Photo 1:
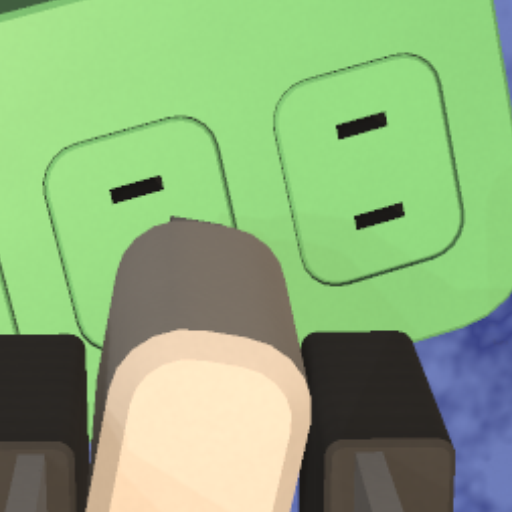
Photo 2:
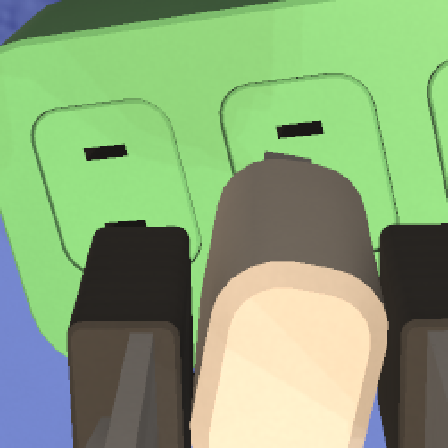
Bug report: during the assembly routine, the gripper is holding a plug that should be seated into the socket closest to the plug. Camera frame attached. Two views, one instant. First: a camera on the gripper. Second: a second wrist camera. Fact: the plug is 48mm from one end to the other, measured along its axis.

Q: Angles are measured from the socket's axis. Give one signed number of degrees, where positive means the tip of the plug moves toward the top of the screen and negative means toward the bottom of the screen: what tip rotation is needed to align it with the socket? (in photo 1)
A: -4
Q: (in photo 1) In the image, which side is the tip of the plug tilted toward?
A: Right
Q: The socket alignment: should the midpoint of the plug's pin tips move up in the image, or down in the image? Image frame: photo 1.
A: Up
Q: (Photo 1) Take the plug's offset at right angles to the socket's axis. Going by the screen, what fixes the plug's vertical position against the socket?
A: Bring it higher
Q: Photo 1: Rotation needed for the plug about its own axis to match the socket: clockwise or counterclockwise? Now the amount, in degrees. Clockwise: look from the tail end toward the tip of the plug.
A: 23 degrees counterclockwise
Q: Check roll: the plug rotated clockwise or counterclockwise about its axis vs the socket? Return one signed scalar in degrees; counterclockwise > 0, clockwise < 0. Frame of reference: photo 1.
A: -23
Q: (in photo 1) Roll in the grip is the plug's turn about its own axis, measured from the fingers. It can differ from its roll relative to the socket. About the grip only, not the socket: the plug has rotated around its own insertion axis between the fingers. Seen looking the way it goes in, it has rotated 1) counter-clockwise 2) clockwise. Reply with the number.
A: 2
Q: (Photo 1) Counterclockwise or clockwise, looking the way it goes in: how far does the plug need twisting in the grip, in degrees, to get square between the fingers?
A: counterclockwise, 11 degrees
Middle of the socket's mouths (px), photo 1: [147, 235]
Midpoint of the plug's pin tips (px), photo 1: [186, 273]
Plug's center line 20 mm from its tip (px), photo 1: [189, 344]
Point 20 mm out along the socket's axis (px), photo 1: [186, 285]
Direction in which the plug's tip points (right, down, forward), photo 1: [0.03, -0.28, 0.96]
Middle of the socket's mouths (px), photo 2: [308, 169]
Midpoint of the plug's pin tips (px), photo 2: [278, 201]
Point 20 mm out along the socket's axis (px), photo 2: [280, 235]
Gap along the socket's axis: 13 mm
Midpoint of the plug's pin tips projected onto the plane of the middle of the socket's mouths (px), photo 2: [296, 161]
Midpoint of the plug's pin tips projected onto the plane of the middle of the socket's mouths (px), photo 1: [161, 243]
